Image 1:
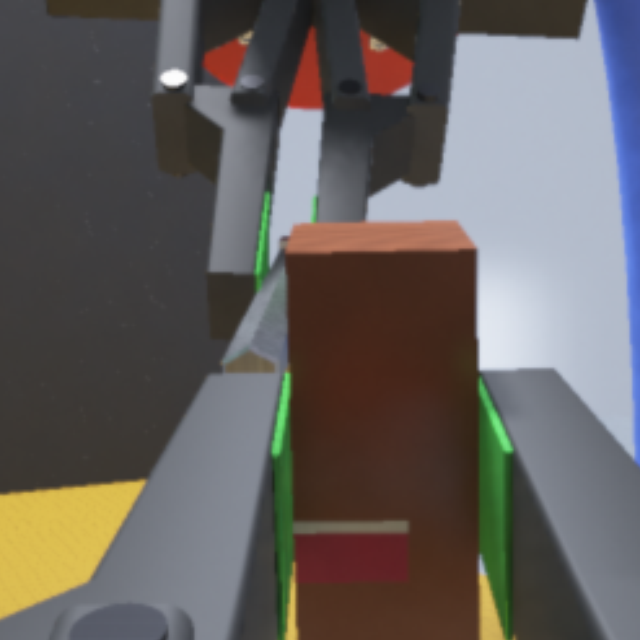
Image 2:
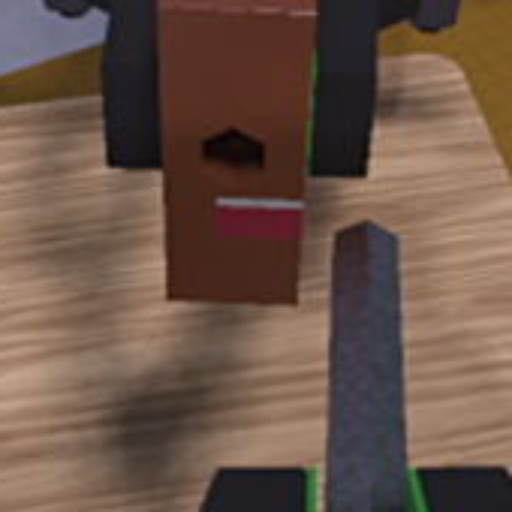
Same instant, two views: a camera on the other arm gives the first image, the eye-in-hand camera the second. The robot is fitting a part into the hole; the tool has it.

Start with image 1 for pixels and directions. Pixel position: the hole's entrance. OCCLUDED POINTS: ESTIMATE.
[380, 399]

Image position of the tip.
[250, 377]

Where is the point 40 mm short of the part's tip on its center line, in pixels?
[282, 298]

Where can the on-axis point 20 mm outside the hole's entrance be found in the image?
[373, 345]

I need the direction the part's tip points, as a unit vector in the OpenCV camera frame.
[-0.06, 0.12, -0.99]

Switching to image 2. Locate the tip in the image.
[364, 245]

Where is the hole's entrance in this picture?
[232, 158]

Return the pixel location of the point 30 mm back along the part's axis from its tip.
[365, 457]

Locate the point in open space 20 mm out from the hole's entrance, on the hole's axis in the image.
[222, 268]

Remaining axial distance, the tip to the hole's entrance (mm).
13 mm

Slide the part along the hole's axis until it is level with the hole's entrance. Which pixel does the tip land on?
[359, 175]

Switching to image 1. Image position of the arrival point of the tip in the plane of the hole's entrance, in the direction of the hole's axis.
[239, 416]

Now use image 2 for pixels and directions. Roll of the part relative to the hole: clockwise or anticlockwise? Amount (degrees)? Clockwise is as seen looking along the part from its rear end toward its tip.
Clockwise, 1 degree

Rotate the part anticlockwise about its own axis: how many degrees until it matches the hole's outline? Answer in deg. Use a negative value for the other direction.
1

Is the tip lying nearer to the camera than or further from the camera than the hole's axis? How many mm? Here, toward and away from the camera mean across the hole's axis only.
Further, 2 mm

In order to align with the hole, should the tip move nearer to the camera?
Yes

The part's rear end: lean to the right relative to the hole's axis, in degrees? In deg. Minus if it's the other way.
-2

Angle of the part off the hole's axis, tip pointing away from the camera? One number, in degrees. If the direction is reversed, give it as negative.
0

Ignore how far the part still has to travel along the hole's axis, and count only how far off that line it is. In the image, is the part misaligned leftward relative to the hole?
No

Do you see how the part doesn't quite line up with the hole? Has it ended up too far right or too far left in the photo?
It's ended up too far right.

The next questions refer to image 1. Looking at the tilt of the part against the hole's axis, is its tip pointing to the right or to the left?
Left

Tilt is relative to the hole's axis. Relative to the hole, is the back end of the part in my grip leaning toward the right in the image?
Yes
